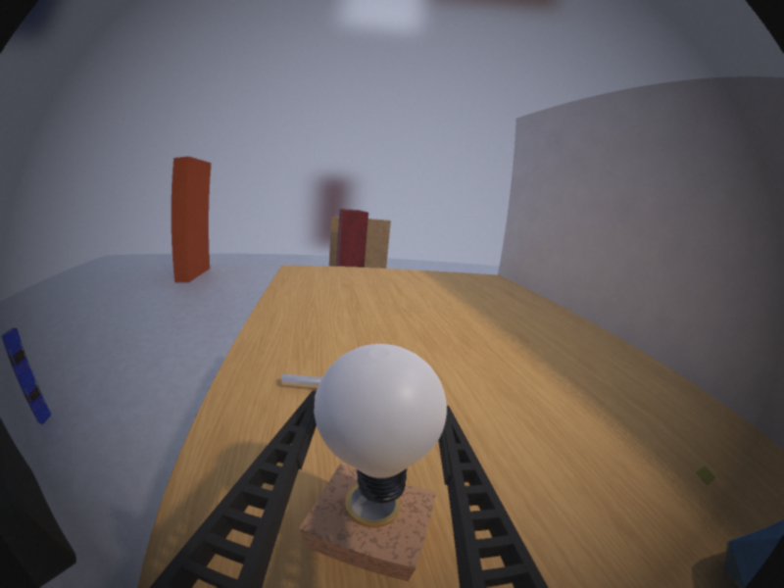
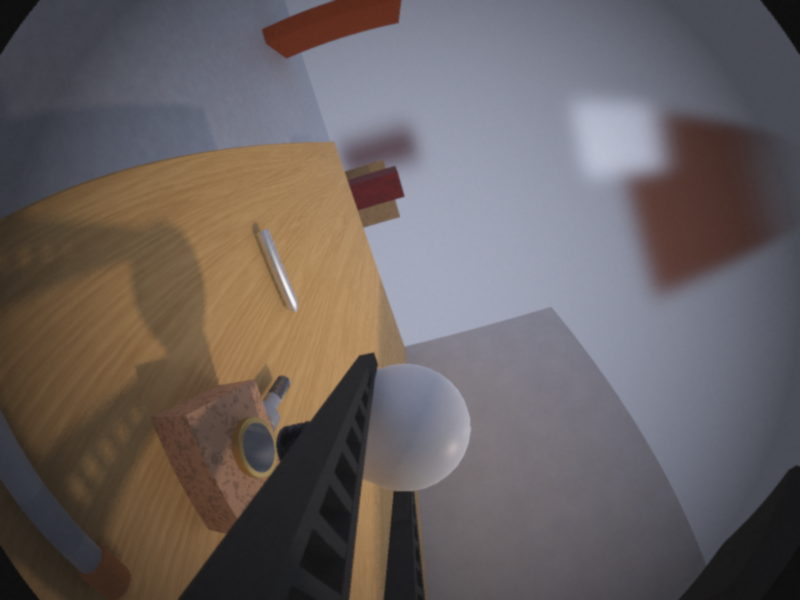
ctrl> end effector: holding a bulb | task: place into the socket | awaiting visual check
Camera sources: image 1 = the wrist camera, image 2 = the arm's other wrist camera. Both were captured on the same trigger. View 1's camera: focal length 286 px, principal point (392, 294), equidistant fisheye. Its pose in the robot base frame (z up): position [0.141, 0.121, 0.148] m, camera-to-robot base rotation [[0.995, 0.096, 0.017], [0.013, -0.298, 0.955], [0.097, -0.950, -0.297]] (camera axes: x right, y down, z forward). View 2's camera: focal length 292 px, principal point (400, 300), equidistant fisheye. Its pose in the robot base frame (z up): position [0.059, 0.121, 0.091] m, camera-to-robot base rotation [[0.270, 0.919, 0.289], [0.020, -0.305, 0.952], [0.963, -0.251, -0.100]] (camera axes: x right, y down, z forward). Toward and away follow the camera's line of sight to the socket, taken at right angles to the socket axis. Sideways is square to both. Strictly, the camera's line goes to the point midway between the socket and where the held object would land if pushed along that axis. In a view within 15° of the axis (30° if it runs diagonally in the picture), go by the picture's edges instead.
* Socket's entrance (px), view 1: (373, 501)
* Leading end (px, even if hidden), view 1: (381, 485)
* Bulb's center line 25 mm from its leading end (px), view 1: (381, 458)
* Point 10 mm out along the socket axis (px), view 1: (374, 493)
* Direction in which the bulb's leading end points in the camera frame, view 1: [-0.01, 0.95, 0.30]
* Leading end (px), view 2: (291, 450)
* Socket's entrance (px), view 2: (259, 447)
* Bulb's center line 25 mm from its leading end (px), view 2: (335, 443)
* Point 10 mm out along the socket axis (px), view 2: (275, 446)
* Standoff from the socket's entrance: 17.1 mm
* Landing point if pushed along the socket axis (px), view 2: (264, 451)
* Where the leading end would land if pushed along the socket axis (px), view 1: (379, 500)
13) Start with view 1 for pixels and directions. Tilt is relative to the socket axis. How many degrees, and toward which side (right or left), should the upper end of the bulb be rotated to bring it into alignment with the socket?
5.0° to the right
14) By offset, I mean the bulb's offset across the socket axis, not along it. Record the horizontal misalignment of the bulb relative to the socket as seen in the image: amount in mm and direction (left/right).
3.8 mm right
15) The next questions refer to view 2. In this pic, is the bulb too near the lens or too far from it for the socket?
Too far
